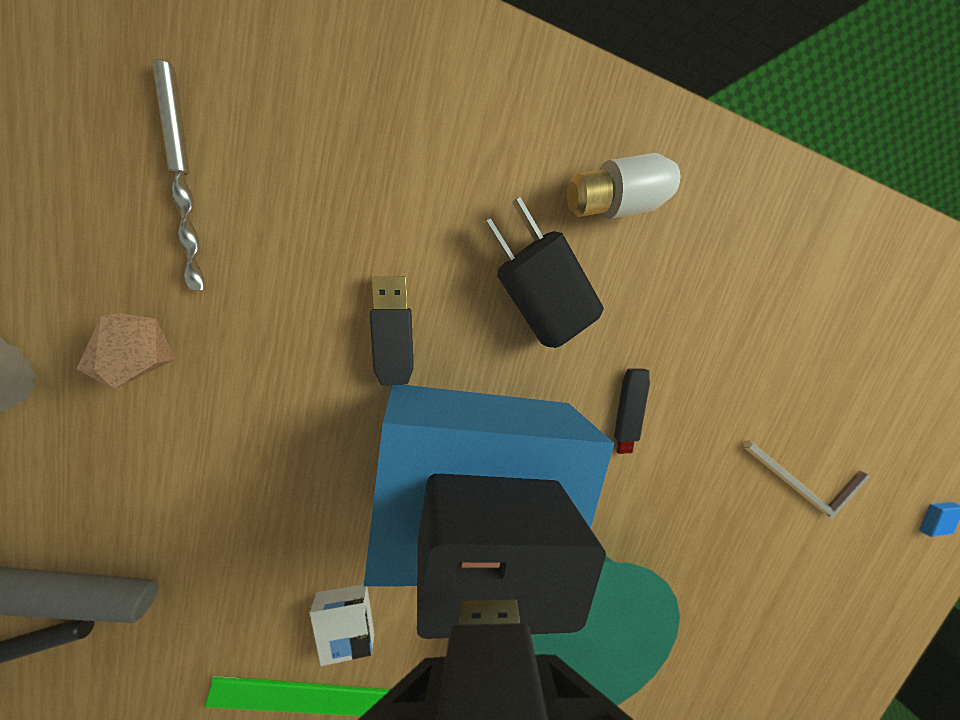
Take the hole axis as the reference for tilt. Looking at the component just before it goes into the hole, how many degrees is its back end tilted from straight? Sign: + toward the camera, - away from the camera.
+22.4°
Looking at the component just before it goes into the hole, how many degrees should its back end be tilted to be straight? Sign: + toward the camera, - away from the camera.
-22.4°
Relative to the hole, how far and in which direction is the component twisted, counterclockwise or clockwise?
It's twisted 9.5° counterclockwise.
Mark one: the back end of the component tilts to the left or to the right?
left
